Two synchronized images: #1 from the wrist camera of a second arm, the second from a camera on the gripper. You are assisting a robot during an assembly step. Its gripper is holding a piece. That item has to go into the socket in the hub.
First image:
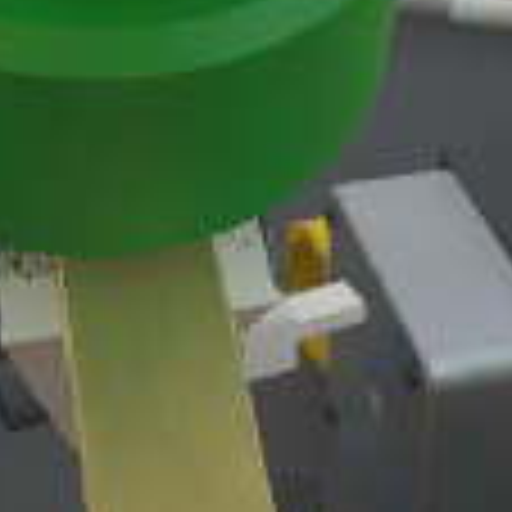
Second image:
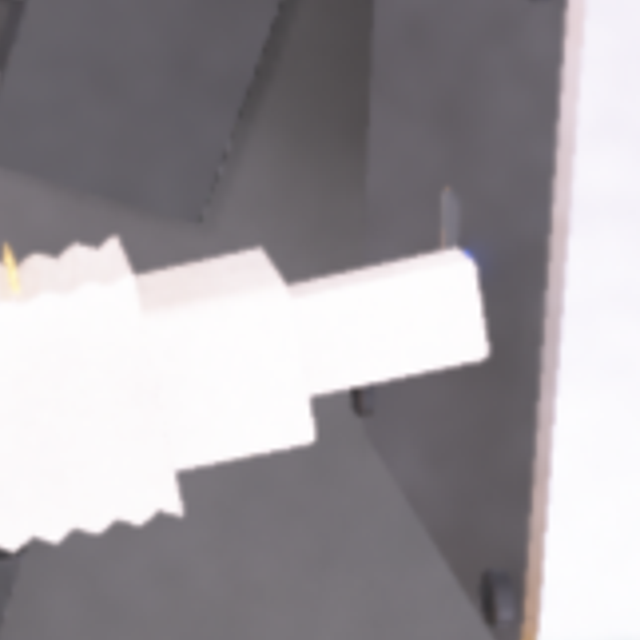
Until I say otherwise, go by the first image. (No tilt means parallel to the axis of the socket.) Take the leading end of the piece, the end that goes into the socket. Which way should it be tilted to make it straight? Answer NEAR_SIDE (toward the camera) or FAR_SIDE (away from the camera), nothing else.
NEAR_SIDE

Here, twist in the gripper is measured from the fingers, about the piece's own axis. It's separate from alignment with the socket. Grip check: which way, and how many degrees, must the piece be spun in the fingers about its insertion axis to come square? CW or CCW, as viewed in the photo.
CW 28°

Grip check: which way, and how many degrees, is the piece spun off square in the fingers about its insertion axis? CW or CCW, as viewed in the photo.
CCW 28°

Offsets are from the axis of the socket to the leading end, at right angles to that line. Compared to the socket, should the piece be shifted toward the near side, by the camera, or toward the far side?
Toward the far side, 10.2 mm.

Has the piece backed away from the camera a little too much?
No

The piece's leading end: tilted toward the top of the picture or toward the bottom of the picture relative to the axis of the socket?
Up

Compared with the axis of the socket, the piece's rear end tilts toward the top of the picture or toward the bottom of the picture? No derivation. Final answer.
Down

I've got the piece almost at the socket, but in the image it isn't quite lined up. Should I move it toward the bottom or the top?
bottom

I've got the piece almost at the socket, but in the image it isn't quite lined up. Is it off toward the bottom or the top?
top
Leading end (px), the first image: [354, 300]
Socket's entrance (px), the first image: [373, 390]
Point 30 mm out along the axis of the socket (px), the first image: [202, 419]
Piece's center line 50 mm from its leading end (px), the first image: [69, 382]
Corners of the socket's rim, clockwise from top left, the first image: [366, 364], [380, 395], [380, 417], [366, 385]
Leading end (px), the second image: [474, 302]
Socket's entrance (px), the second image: [449, 243]
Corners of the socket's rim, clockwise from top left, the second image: [444, 186], [459, 200], [454, 301], [439, 285]
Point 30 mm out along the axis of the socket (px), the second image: [83, 256]
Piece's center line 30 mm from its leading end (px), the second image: [73, 389]
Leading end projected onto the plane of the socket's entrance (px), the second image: [518, 300]
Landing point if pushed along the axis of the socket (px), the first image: [372, 297]
